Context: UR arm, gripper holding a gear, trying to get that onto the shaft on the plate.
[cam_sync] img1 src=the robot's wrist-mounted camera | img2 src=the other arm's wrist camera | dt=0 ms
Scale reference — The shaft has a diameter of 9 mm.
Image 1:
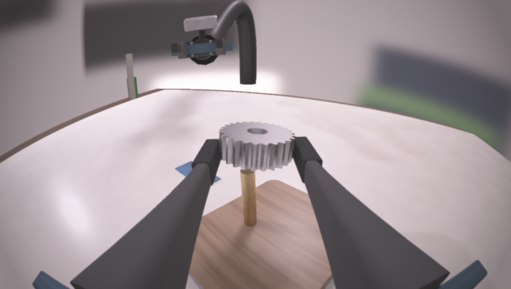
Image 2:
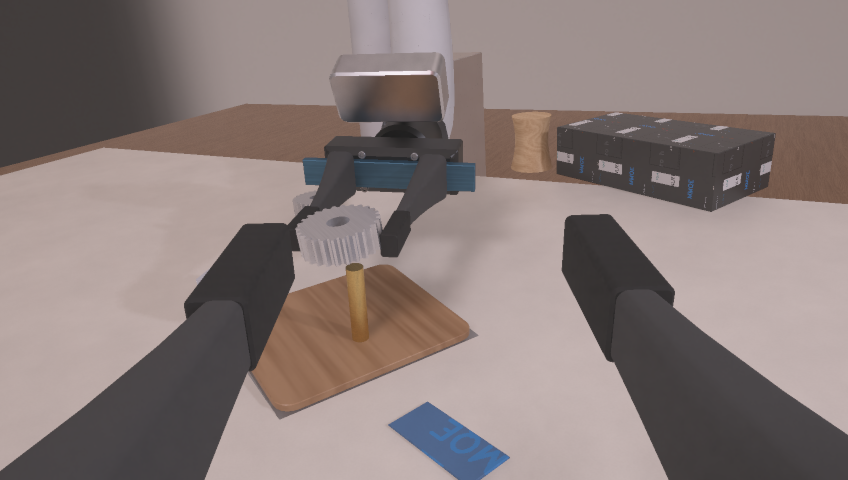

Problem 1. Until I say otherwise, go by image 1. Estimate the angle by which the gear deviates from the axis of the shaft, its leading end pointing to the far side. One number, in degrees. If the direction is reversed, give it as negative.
-1
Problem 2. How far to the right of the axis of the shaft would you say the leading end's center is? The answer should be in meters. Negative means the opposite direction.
+0.0051
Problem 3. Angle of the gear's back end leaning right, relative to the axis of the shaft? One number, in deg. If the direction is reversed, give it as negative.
+5
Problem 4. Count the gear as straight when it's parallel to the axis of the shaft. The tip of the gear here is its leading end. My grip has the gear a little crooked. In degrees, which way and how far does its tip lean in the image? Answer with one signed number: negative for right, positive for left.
5°
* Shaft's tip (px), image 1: (247, 170)
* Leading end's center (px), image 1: (255, 154)
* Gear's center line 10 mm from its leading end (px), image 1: (257, 137)
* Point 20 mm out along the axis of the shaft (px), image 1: (246, 138)
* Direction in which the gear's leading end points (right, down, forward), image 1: [-0.07, 0.93, 0.36]
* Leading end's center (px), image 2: (343, 246)
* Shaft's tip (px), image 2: (354, 267)
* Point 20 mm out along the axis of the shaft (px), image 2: (351, 230)
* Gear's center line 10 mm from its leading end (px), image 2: (339, 228)
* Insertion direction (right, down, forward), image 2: [0.03, 0.90, 0.44]
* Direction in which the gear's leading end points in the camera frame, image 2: [0.13, 0.89, 0.44]
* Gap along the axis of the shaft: 0.0109 m
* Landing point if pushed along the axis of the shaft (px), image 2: (345, 265)
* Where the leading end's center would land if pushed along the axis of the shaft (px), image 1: (256, 170)
